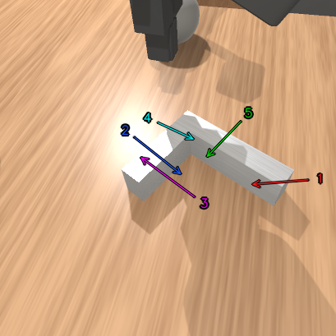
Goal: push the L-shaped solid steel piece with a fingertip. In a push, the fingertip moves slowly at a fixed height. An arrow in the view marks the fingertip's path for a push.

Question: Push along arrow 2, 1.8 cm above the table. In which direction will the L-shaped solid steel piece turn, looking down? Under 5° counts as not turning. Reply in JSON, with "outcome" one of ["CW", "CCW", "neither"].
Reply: {"outcome": "CCW"}
